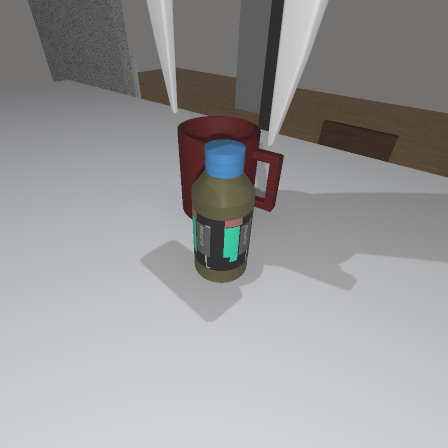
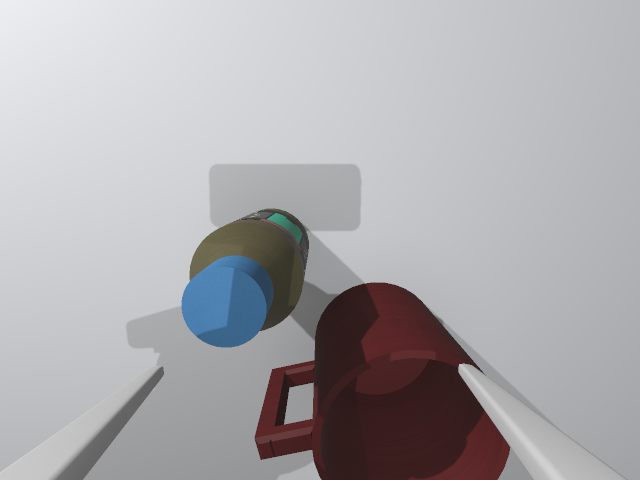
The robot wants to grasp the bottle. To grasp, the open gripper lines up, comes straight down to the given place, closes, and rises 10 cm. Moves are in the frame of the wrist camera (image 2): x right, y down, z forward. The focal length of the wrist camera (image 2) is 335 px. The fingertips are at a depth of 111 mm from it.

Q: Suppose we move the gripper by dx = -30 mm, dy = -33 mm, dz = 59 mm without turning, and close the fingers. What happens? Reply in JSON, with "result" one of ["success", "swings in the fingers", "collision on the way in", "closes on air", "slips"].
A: {"result": "success"}

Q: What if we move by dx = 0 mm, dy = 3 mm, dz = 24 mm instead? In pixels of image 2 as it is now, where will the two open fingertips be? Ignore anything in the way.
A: (191, 356) and (434, 354)

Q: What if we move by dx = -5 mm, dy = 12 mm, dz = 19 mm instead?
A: (174, 383) and (426, 381)

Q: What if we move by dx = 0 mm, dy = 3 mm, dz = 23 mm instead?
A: (190, 357) and (435, 355)
